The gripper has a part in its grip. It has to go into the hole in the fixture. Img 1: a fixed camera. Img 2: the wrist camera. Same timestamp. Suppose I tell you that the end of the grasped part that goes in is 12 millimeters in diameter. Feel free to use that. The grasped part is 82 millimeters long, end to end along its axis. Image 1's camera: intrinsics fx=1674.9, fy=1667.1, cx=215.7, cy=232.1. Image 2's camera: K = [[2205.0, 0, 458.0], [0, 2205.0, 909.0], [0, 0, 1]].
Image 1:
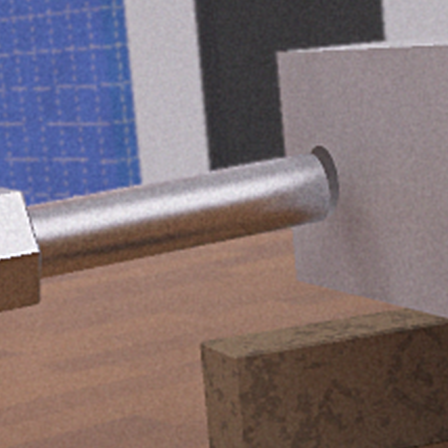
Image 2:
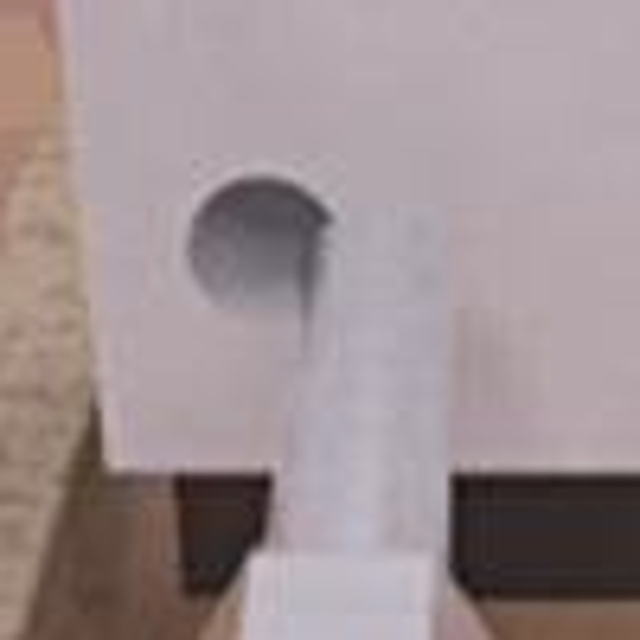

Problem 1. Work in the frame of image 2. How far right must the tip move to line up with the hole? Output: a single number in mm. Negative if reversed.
-9.2
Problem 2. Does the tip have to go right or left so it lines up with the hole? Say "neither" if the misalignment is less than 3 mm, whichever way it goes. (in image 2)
left
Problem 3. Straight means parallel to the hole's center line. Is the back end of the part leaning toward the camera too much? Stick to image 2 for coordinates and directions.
No
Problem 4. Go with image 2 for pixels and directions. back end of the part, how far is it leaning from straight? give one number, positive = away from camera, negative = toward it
+3°
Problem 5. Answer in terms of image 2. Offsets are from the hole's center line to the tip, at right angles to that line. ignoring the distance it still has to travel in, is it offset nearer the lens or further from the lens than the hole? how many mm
nearer the lens, 1.6 mm
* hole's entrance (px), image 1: (322, 181)
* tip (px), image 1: (313, 187)
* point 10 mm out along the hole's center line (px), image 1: (271, 188)
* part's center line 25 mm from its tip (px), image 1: (178, 214)
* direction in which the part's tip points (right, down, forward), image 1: [0.92, -0.19, 0.36]
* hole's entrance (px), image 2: (265, 253)
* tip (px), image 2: (377, 282)
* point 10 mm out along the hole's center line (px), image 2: (256, 304)
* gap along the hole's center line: 6.2 mm
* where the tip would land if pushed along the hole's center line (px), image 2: (379, 251)
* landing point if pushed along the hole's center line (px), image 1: (346, 183)
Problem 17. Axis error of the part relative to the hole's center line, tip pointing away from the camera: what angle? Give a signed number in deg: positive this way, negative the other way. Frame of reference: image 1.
-1
